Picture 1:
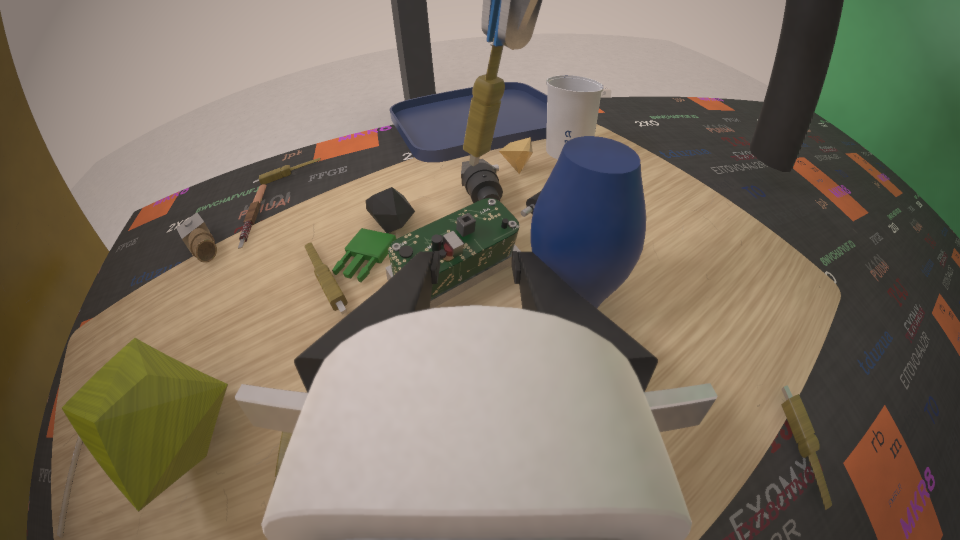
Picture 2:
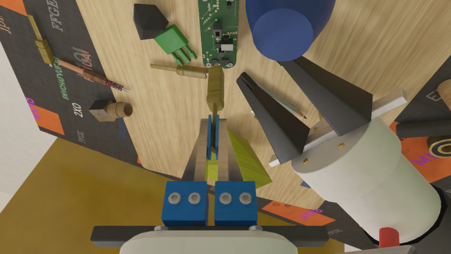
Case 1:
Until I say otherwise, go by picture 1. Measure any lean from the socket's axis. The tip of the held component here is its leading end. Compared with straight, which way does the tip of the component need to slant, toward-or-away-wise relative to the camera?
Away from the camera

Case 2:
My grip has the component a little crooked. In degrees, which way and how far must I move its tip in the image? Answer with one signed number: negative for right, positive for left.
-4°

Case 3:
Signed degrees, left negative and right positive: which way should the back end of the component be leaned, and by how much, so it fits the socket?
-4°

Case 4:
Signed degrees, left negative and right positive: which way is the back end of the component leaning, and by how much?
+4°
